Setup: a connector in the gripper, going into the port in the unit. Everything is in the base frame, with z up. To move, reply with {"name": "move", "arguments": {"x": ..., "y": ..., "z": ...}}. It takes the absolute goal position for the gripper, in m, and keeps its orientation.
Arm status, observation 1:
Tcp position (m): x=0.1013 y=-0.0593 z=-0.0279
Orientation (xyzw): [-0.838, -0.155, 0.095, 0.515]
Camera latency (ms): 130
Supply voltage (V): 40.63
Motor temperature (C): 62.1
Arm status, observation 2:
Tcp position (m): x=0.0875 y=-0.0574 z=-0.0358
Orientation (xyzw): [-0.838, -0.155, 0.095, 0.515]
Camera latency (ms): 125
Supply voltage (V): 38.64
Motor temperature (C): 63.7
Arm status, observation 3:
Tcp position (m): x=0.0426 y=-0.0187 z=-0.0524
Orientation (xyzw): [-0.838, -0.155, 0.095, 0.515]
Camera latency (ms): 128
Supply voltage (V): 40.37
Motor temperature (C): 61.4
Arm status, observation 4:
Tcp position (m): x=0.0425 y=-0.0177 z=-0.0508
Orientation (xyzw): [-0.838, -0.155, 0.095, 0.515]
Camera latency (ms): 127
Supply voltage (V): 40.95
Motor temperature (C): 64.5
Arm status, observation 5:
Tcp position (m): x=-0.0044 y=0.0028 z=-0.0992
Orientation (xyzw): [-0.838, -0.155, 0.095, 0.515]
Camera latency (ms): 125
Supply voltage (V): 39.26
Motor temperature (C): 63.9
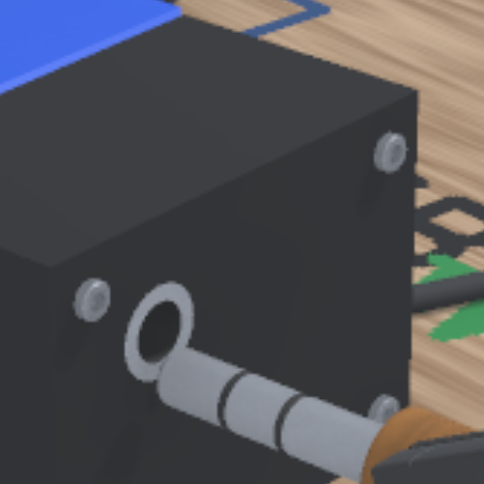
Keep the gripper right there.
{"name": "move", "arguments": {"x": -0.0044, "y": 0.0028, "z": -0.0992}}
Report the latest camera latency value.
125 ms
